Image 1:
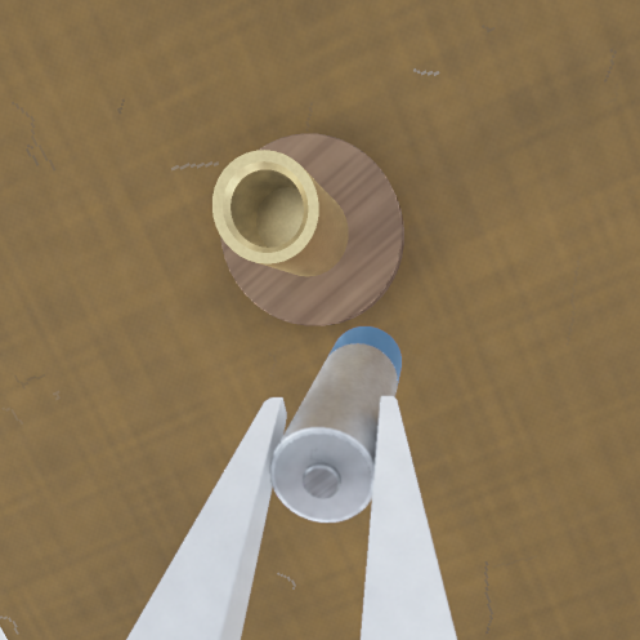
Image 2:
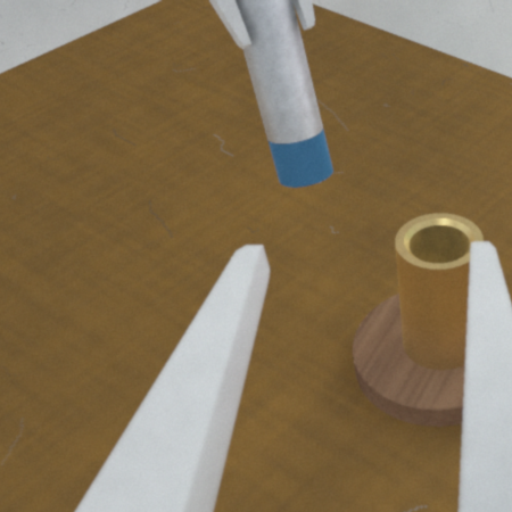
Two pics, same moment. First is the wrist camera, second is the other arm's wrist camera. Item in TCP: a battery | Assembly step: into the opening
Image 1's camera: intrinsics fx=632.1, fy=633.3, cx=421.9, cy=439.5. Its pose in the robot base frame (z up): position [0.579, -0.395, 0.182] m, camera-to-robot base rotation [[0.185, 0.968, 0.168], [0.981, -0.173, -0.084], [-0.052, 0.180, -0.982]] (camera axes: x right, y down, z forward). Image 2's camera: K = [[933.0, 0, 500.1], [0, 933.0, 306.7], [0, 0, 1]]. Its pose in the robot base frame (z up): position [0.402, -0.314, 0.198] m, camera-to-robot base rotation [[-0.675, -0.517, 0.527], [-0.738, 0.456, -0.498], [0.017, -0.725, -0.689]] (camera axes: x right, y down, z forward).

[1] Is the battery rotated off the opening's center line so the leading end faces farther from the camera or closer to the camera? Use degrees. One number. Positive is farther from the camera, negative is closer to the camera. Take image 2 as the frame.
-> -13
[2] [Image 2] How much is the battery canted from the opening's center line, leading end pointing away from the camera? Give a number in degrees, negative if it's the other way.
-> -13
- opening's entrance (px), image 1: (265, 207)
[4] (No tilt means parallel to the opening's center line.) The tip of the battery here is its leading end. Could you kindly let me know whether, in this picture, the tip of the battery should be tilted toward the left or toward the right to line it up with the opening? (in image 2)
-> The tip should be tilted toward the left.
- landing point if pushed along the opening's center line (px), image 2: (310, 203)
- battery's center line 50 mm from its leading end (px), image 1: (322, 478)
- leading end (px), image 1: (367, 360)
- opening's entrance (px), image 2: (439, 240)
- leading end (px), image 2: (306, 176)
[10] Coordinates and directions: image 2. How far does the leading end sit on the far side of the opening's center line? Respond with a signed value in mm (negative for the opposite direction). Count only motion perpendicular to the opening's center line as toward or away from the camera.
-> +20
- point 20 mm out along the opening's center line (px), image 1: (232, 187)
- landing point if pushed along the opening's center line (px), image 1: (372, 357)
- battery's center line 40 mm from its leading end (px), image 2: (267, 24)
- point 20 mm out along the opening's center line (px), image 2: (436, 176)
